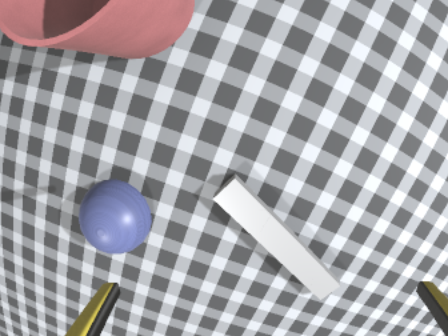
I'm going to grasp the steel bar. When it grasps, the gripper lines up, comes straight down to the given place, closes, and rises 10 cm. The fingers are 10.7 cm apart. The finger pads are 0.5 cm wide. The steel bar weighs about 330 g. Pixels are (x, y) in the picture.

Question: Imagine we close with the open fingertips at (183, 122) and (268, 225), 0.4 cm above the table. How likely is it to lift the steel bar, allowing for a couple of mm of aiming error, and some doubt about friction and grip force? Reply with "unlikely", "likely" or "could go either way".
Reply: unlikely
